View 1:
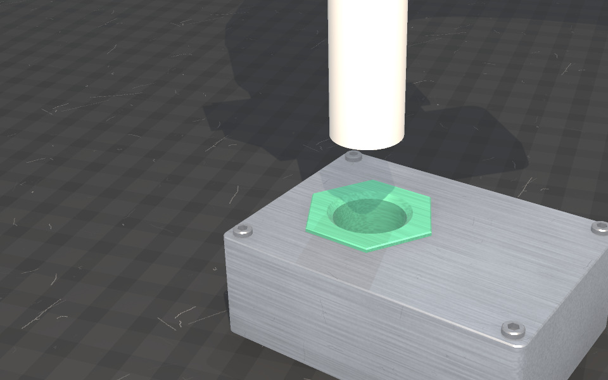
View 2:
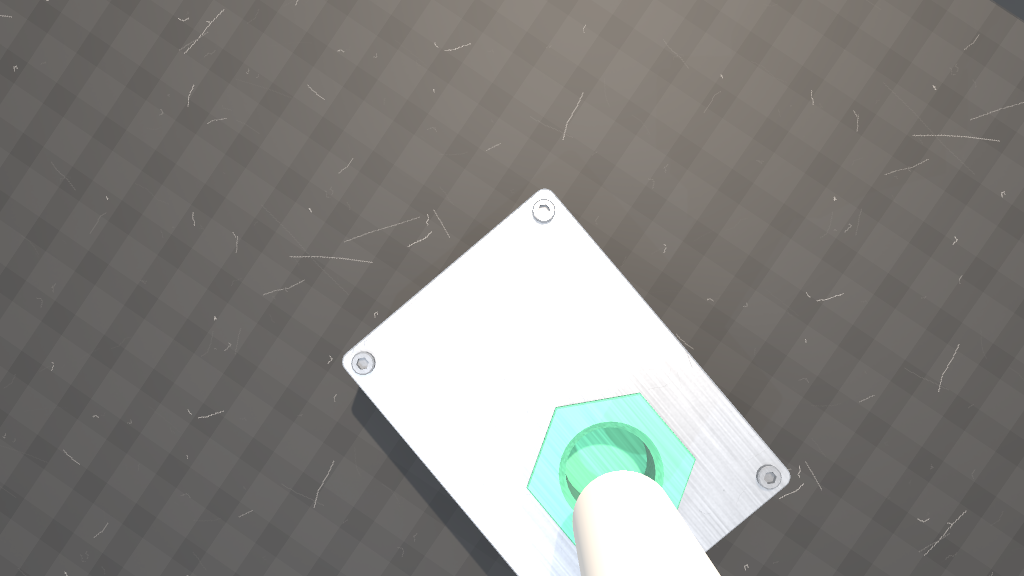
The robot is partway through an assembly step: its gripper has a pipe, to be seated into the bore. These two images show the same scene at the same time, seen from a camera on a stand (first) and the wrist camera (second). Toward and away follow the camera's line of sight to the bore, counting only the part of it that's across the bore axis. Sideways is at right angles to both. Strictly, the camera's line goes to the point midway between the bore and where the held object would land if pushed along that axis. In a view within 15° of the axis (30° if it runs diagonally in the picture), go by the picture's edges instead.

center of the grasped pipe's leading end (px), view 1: (366, 133)
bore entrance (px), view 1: (369, 211)
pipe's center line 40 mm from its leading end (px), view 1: (367, 17)
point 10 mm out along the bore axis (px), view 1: (369, 185)
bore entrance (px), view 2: (611, 474)
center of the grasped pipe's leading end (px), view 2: (623, 521)
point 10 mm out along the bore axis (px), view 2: (615, 483)
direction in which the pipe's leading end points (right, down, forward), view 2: [0.03, 0.00, 1.00]
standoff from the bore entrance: 27.2 mm
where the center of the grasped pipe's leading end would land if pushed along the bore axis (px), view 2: (610, 489)
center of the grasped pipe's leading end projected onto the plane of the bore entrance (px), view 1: (366, 205)

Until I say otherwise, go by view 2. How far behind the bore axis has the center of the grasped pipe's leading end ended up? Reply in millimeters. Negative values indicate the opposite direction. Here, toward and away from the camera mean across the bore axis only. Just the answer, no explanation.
4.1

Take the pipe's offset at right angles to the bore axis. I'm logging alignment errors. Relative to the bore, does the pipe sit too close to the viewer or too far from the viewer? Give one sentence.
It sits too far from the viewer.

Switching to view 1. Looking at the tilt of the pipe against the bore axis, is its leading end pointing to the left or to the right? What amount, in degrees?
0.0 deg
